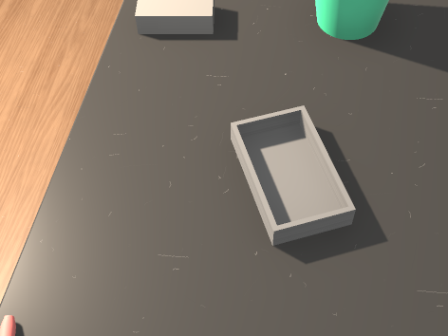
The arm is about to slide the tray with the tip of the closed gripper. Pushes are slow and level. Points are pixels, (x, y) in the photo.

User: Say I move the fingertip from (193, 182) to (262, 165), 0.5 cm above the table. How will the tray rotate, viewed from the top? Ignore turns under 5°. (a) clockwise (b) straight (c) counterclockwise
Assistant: a
